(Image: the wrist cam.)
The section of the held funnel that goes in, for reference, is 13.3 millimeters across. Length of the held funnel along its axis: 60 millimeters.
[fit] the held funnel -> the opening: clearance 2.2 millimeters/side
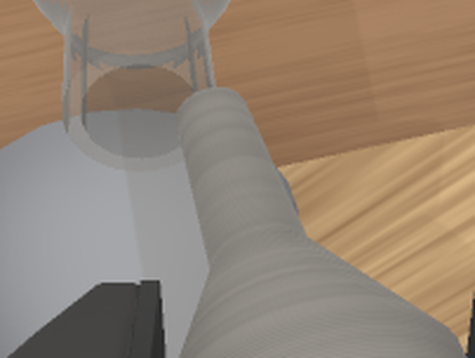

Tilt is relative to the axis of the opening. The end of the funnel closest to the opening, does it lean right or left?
It leans left.
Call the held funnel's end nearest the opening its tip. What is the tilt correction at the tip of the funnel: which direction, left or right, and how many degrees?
Right, 8°
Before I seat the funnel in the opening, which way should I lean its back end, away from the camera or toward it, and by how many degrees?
Toward the camera, by 4 degrees.
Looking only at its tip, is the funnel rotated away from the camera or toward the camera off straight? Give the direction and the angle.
Toward the camera, 4°
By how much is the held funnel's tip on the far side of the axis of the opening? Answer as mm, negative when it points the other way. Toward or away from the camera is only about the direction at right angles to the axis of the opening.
-0.9
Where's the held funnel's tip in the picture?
(211, 115)
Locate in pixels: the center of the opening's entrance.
(140, 113)
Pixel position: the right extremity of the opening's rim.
(200, 108)
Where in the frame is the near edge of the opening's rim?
(134, 65)
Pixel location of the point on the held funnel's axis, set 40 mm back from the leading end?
(287, 336)
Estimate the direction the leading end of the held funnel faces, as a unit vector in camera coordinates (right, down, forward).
[-0.26, -0.71, 0.66]
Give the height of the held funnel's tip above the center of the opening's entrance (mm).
3.0 mm
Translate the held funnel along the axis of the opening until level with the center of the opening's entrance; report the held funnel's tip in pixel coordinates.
(209, 102)
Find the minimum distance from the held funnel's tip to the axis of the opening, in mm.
10.3 mm
